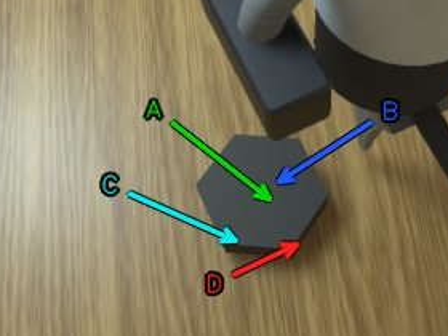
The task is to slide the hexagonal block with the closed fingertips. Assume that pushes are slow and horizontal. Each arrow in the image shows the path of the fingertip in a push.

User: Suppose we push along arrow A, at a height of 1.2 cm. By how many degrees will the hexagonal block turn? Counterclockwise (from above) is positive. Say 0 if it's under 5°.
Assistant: 0
